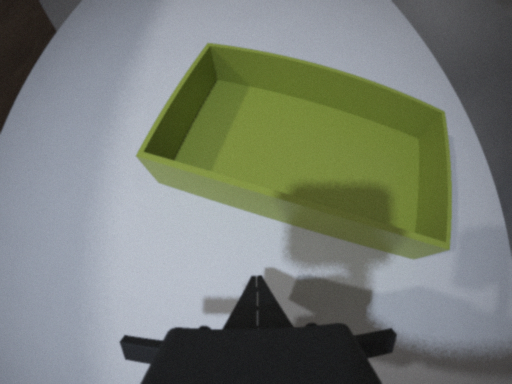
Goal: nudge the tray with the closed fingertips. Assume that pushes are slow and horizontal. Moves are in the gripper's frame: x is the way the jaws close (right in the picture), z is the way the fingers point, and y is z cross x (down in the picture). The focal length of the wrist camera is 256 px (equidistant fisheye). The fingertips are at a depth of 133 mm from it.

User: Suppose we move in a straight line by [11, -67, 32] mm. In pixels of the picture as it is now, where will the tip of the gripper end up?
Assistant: [271, 165]

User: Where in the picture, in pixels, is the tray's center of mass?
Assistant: [310, 145]

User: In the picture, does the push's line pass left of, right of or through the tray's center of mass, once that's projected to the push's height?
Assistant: Left of it

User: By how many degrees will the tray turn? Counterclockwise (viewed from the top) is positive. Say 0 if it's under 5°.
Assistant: -11

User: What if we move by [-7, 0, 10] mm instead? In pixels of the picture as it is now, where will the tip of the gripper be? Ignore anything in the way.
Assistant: [244, 281]
